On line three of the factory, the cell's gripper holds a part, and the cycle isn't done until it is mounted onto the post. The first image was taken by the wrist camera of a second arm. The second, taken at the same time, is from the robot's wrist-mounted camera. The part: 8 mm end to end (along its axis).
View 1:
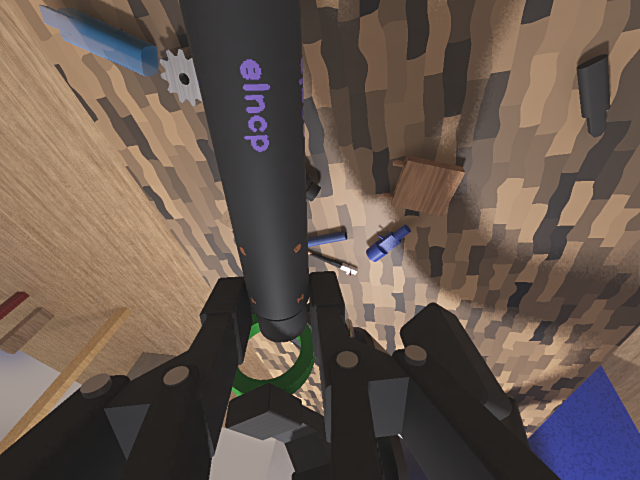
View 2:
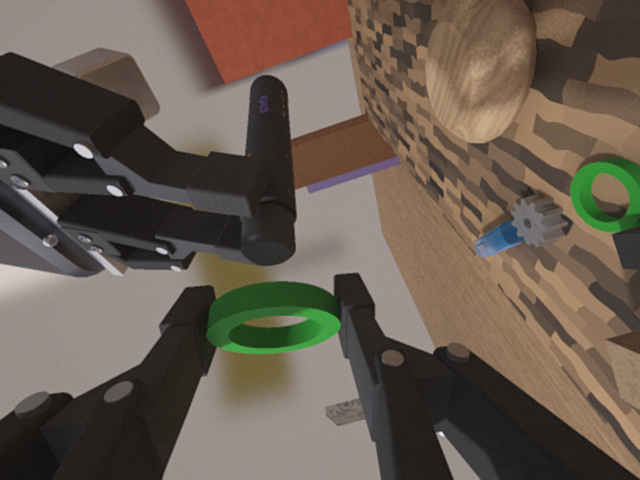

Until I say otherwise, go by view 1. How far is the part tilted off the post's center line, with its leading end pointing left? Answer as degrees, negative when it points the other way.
1

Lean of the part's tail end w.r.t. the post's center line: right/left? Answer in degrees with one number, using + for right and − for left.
1
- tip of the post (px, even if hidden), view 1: (283,324)

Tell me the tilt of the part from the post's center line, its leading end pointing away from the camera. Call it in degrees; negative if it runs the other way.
0
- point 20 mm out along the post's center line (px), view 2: (268,307)
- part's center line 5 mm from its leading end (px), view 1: (269,352)
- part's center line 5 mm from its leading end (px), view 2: (276,325)
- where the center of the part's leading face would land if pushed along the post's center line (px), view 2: (275,266)
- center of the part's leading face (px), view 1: (268,346)
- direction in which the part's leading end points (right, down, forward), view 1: [0.00, -0.79, -0.62]
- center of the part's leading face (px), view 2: (276,311)

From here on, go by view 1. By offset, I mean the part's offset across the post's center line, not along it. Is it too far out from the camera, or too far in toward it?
Too far out from the camera, 3.0 mm.
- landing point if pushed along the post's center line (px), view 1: (263,322)
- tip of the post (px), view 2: (268,254)

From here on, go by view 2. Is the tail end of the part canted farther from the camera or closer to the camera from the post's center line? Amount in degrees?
1° closer

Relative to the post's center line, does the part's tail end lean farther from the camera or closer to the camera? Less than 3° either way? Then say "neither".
neither
